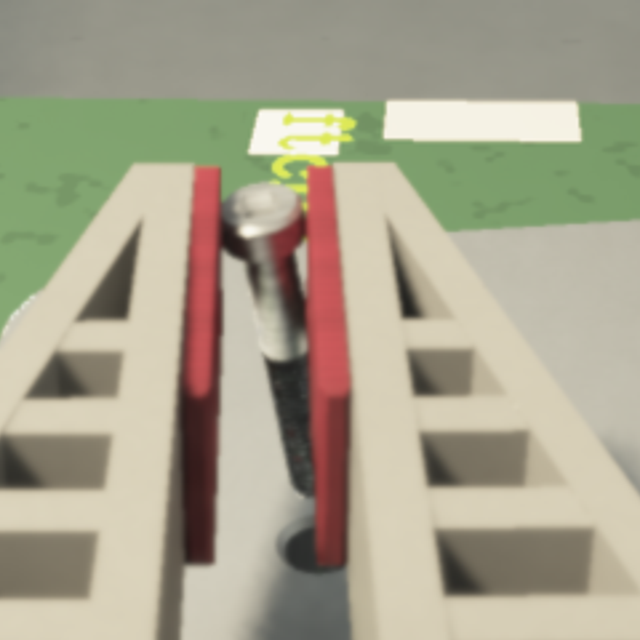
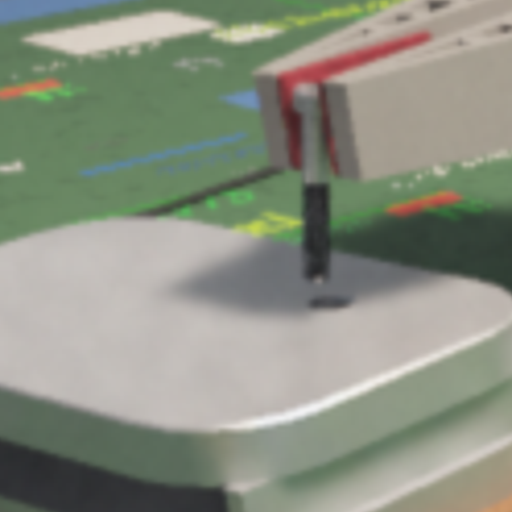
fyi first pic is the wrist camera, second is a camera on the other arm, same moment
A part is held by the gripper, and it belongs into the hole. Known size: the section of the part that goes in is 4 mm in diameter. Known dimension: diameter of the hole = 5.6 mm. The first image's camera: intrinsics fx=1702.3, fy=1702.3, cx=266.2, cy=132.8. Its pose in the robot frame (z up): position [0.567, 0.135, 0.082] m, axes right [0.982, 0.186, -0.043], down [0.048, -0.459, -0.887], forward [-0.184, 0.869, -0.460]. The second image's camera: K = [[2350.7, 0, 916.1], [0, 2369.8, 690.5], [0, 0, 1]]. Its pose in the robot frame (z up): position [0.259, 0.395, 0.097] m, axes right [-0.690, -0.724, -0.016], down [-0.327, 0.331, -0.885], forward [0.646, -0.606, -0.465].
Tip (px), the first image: (315, 482)
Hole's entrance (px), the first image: (319, 543)
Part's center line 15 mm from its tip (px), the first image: (284, 332)
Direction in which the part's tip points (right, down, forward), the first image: [0.17, 0.84, 0.52]
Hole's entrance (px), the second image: (331, 302)
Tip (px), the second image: (316, 278)
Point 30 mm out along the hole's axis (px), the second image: (302, 87)
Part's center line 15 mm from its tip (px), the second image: (316, 172)
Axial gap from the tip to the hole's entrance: 4.2 mm
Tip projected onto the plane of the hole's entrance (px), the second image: (320, 307)
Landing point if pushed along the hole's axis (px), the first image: (317, 524)

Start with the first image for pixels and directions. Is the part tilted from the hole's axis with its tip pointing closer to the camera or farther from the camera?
Farther

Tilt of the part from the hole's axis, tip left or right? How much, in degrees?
7° right

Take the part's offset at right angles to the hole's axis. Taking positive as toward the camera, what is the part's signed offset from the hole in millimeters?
-2.3 mm

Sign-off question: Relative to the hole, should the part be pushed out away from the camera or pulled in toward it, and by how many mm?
In toward the camera, 2.3 mm

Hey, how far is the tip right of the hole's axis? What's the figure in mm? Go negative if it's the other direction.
-0.1

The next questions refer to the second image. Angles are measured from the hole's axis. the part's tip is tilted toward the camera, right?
no

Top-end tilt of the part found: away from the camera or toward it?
The top end is tilted 3° toward the camera.
